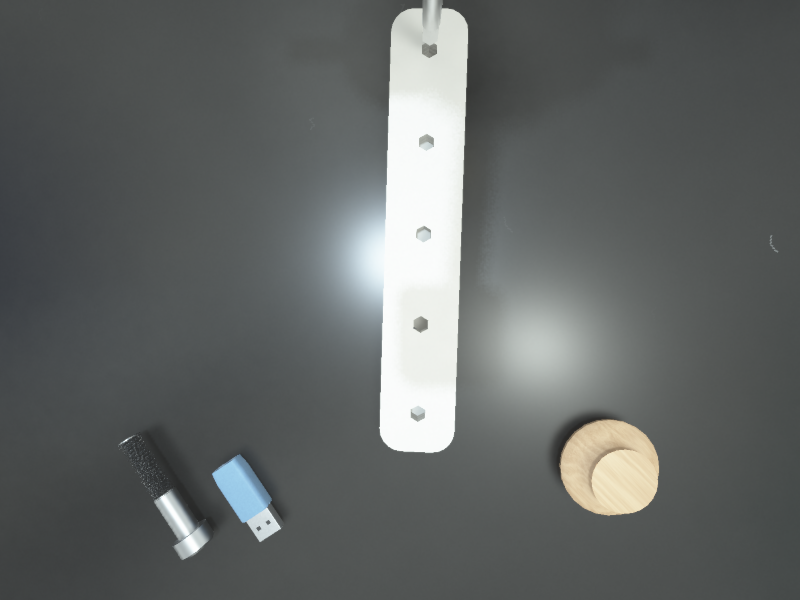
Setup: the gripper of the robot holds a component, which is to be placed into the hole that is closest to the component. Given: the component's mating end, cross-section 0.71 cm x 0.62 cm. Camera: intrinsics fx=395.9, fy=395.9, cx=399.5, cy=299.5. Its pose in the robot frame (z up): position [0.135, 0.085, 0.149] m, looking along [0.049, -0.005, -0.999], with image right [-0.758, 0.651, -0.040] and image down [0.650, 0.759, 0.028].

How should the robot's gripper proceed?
Tilt the component's upper end 2° away from the viewer, pivoting on its tip. Move the component 1 mm toward the viewer. Then guide it straight in.

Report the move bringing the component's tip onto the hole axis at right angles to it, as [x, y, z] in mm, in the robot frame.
[0.7, 0.8, 0.0]

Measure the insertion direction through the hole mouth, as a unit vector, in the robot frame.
[0.00, 0.00, -1.00]

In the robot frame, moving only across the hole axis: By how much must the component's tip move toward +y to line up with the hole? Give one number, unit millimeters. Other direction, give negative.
1
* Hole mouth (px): [429, 49]
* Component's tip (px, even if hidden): [430, 37]
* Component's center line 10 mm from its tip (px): [431, 21]
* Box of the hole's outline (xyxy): [421, 41, 437, 57]
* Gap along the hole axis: 6 mm
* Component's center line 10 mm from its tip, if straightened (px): [431, 20]
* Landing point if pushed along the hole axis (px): [429, 46]
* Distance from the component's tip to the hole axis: 1 mm
